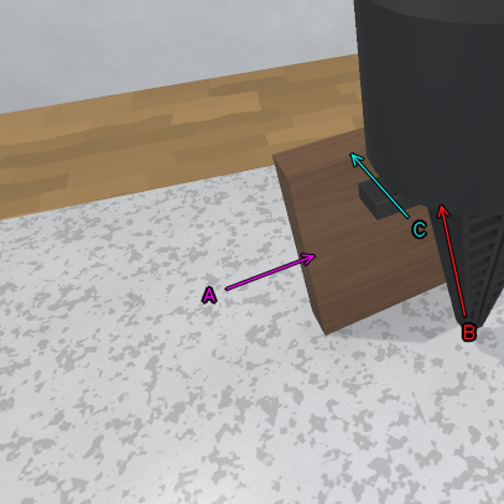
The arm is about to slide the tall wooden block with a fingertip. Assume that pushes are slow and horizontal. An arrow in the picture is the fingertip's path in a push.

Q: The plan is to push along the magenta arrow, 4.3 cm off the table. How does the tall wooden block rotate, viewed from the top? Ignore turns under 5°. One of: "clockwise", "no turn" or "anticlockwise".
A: no turn
